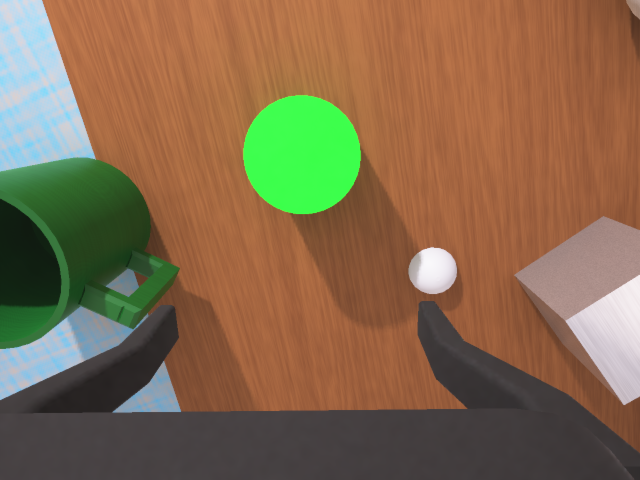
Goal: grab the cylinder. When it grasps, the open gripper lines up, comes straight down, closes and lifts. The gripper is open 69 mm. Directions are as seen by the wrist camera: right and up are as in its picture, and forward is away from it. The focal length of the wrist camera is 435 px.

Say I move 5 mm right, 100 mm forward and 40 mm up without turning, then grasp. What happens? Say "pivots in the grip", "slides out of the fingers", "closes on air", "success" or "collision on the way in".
slides out of the fingers

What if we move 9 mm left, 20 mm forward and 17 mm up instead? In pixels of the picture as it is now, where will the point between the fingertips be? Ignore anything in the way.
(273, 258)

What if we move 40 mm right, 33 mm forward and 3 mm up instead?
(410, 295)
